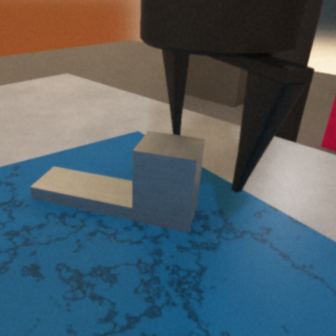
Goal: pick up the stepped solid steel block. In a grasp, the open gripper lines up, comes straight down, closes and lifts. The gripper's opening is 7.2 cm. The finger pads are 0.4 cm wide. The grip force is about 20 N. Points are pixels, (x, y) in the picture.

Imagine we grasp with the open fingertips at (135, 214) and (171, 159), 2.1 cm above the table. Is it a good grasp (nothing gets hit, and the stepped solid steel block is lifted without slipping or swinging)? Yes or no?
Yes
